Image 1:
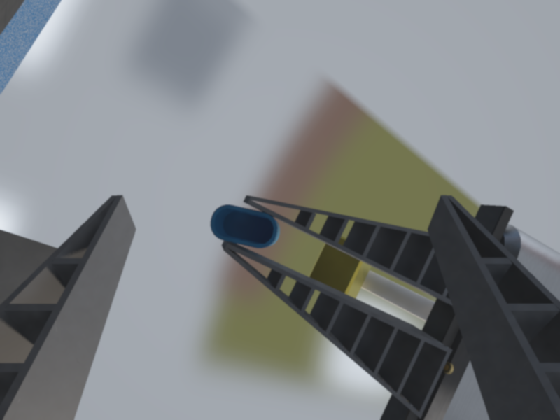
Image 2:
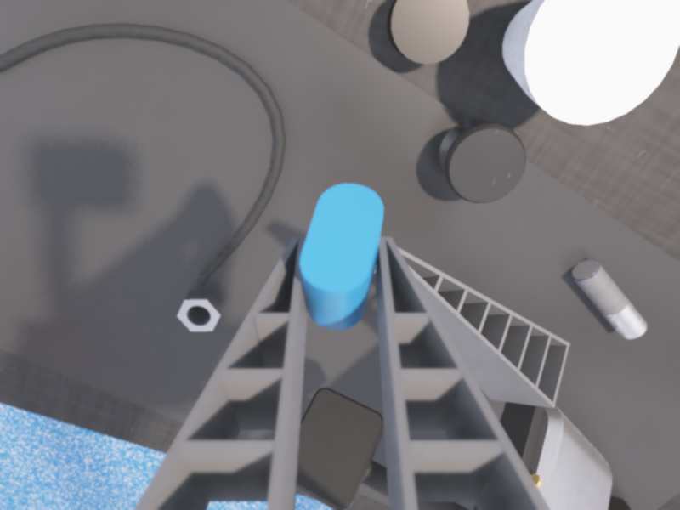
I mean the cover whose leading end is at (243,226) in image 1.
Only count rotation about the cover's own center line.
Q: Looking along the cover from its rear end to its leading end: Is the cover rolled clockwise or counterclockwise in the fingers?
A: Clockwise
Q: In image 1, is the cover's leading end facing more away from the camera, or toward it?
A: Toward
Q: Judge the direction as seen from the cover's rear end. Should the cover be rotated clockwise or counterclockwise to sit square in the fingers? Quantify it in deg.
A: Counterclockwise, 13 degrees
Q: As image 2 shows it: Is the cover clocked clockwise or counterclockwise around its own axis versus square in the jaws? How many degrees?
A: Clockwise, 13 degrees
